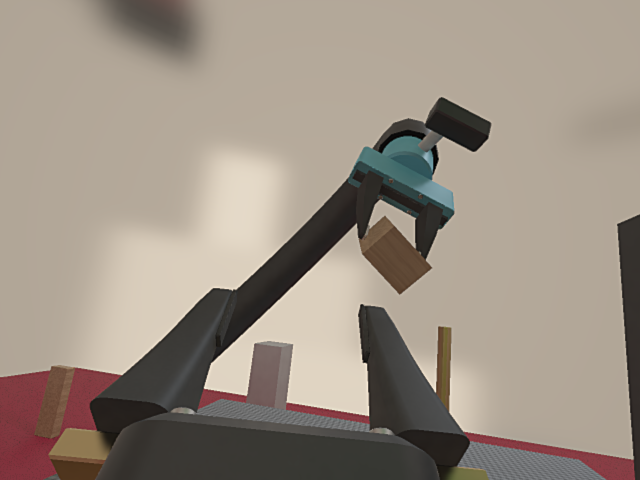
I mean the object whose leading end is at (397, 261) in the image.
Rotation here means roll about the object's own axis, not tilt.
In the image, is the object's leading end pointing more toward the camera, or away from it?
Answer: Toward
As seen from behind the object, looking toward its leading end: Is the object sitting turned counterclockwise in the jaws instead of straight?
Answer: Yes
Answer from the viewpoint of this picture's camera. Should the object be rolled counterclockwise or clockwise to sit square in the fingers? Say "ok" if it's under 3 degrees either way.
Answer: Counterclockwise
